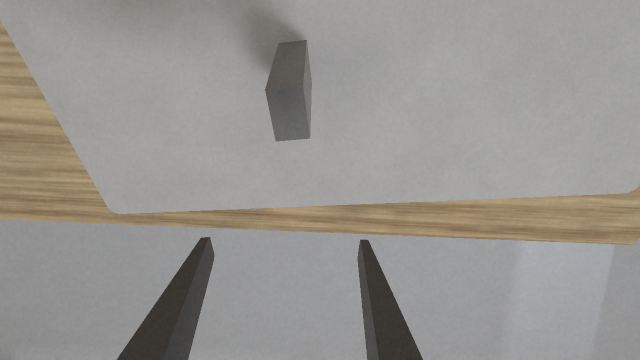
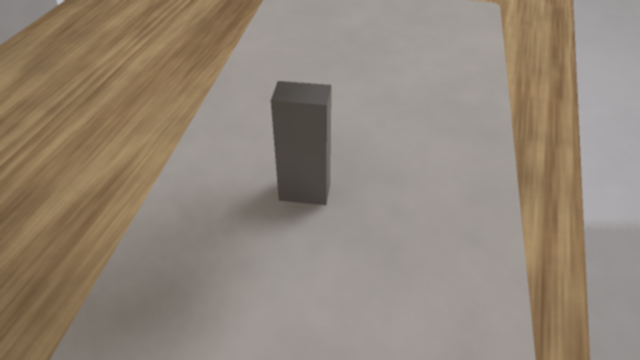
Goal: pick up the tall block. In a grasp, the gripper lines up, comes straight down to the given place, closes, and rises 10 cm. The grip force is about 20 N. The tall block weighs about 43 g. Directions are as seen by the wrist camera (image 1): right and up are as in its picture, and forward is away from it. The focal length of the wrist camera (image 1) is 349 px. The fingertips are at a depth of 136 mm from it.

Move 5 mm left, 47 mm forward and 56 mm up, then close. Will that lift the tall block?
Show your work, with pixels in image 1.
Open fingertips: [230, 122] and [339, 124]
Their height above the table: 84 mm
Way in: clear.
Between the pads: nothing. They close 6 mm short of it.
Answer: No

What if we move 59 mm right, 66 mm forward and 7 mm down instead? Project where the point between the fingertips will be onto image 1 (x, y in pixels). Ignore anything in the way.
[398, 236]

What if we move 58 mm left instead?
[136, 247]

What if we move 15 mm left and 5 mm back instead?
[245, 250]

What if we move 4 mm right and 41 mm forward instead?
[301, 231]

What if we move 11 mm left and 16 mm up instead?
[258, 206]

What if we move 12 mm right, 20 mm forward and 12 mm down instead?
[317, 264]

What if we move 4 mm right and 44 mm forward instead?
[301, 230]

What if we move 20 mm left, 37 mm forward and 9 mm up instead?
[253, 214]
